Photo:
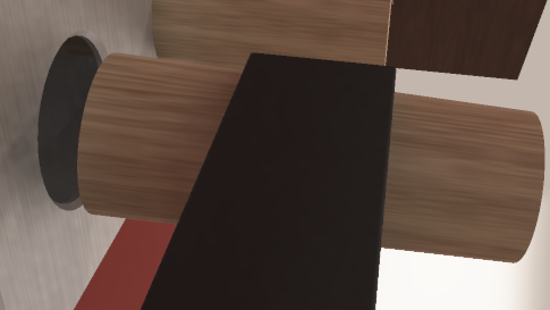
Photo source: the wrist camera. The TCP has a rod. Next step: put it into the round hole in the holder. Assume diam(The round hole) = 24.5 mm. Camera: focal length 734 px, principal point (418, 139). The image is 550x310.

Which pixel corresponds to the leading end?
(106, 133)
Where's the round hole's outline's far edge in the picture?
(112, 124)
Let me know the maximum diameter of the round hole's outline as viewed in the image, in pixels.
169
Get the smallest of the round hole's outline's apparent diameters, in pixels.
70
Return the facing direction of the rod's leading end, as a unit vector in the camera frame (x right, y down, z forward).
[-0.98, -0.13, -0.12]
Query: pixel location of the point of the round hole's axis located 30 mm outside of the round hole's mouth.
(288, 139)
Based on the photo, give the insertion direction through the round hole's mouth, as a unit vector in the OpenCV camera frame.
[-0.99, -0.09, -0.04]
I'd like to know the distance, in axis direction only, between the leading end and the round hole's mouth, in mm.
4.5
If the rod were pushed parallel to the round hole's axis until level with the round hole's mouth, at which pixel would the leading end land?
(74, 130)
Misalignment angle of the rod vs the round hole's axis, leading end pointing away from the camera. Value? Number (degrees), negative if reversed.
-4.5
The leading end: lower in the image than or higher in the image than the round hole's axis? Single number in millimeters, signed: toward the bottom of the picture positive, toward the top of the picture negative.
+1.5
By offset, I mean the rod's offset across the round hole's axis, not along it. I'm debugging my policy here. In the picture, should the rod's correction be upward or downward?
Upward
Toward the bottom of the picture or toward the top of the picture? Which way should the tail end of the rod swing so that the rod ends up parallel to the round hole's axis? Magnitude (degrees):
2.1° up
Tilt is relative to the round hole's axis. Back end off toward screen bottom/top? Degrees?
Toward screen bottom, 2.1°
